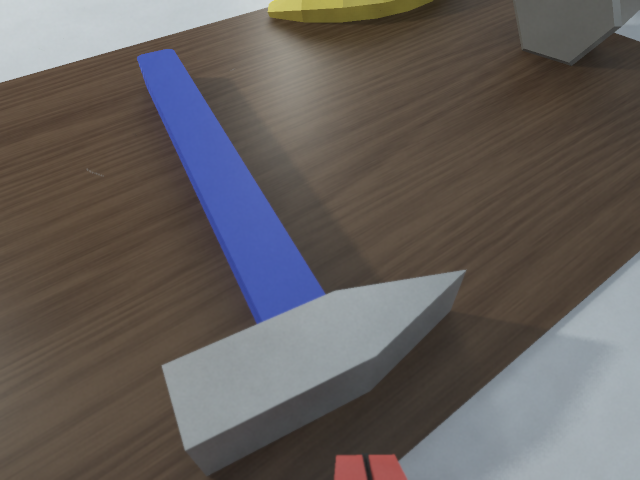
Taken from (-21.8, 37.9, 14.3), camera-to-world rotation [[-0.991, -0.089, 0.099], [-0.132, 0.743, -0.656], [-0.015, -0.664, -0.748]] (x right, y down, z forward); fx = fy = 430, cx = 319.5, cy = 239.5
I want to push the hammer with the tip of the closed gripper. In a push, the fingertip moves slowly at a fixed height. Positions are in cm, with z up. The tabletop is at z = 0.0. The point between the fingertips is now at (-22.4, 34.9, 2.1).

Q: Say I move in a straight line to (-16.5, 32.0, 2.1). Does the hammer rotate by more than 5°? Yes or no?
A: Yes

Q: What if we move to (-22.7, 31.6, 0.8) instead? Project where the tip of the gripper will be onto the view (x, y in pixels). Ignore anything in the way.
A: (378, 371)
